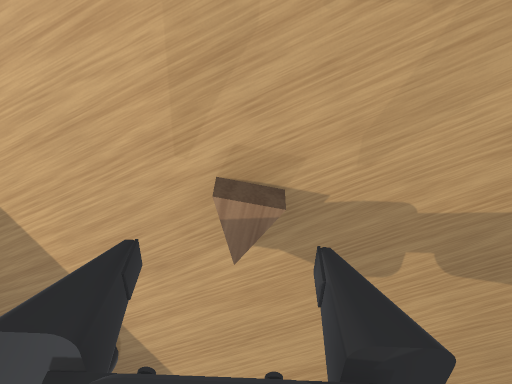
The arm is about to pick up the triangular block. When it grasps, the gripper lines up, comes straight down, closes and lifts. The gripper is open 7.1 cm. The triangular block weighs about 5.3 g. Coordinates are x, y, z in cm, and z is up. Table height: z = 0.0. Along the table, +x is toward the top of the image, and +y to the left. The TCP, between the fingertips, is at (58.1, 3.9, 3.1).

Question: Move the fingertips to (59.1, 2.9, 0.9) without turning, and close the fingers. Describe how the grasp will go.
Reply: It's held firmly, and lifts cleanly.

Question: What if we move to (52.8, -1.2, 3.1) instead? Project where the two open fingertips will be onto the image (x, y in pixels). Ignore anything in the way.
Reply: (264, 334) and (412, 340)

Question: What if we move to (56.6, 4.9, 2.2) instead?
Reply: (129, 262) and (288, 269)
